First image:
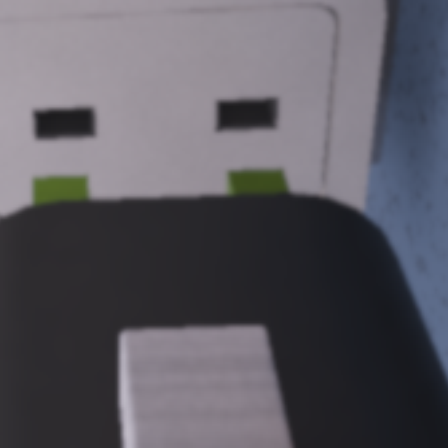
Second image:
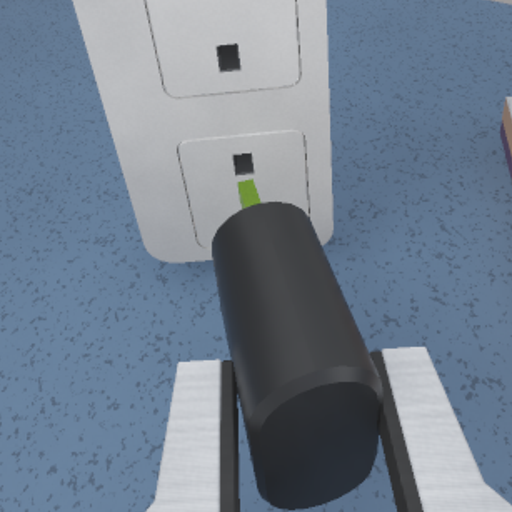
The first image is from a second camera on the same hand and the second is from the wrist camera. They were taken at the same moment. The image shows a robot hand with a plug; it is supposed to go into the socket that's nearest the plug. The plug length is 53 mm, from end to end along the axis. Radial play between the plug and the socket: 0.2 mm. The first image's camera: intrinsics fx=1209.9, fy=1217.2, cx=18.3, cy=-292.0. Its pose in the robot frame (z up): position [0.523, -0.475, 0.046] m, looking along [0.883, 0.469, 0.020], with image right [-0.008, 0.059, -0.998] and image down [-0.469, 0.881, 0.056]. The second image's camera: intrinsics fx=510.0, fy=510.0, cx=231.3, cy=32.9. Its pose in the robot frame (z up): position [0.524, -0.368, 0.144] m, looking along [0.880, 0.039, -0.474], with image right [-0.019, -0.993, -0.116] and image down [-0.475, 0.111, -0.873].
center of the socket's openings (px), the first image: [155, 119]
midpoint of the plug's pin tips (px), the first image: [157, 184]
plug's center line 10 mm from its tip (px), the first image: [167, 247]
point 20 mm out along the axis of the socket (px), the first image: [176, 265]
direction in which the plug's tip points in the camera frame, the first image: [0.00, -0.29, 0.96]
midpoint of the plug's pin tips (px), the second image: [249, 218]
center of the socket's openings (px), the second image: [247, 193]
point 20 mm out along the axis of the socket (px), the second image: [250, 254]
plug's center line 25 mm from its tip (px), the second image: [275, 304]
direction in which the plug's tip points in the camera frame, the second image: [-0.21, -0.45, 0.87]
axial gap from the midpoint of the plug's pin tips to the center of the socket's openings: 10 mm
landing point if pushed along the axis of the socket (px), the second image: [247, 191]
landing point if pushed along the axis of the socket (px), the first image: [148, 118]
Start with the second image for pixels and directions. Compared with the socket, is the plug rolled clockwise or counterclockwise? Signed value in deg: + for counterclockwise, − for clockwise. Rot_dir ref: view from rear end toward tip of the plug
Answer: -1.3
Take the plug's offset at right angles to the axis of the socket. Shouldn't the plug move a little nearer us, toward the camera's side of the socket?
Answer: No
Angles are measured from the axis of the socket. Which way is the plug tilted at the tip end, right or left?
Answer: Left
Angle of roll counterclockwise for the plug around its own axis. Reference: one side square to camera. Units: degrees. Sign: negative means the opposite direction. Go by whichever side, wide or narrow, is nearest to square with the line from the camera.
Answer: -7.5
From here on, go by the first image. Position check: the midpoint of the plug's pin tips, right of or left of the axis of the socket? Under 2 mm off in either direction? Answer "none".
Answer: none
